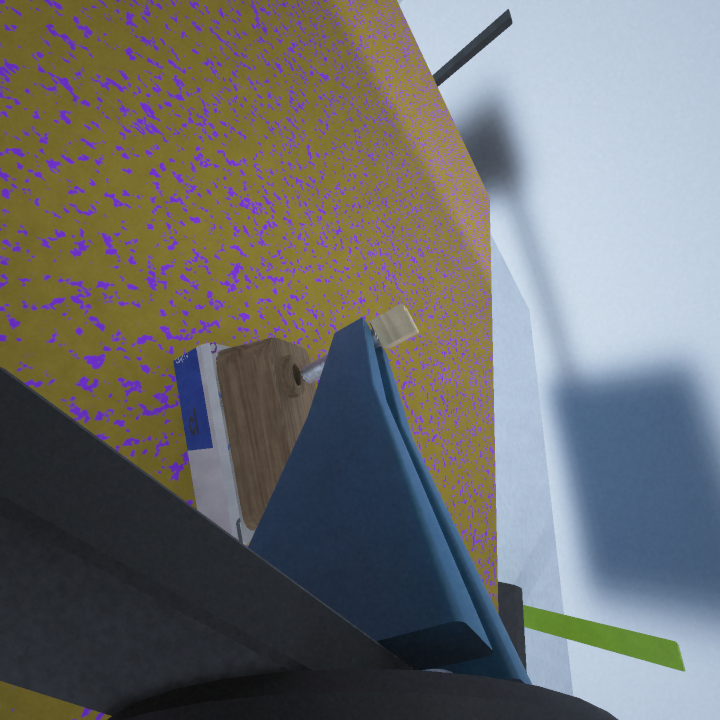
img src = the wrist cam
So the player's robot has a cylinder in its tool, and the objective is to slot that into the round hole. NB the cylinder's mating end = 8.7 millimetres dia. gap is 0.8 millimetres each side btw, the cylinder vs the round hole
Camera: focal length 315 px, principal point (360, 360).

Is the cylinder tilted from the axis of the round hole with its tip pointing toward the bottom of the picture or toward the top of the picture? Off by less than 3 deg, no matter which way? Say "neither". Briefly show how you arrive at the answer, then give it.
Tip at (305, 376)
50 mm back along its center line: (396, 326)
If it were straight, that would be at (407, 352)
The difference has a component of 27.6 px toward the top of the picture
At about 2.2 px/mm, that's 27.6 / 2.2 = 12.5 mm
Its tail end leans asin(12.5 / 50) = 14° that way, so its tip points toward the bottom of the picture
=> down
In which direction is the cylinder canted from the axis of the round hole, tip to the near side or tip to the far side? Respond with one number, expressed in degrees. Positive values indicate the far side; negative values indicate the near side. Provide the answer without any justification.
9
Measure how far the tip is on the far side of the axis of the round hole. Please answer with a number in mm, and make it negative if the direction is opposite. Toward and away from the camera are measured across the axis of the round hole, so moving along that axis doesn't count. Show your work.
Tip at (305, 376), round hole at (297, 374)
Gap along the axis ≈ 2.6 mm
Pushed straight in, it lands at (300, 377)
Its miss has a component of 2.4 px to the far side
Scale that way ≈ 0.64 px/mm
Offset = 2.4 / 0.64 = 3.8 mm
=> 3.8
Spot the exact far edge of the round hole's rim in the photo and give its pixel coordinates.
(300, 374)
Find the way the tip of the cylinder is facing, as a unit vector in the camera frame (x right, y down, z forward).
[-0.85, 0.45, 0.26]
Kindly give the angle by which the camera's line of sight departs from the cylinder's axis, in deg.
65 deg
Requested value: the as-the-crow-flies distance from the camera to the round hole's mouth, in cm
15.2 cm
